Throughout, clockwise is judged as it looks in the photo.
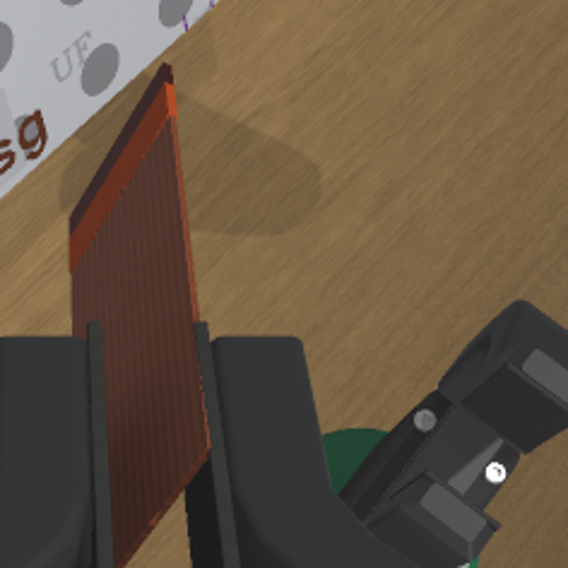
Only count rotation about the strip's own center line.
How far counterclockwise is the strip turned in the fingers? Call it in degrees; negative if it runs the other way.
-26
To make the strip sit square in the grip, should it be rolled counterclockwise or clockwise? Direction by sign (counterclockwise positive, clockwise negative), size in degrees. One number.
26
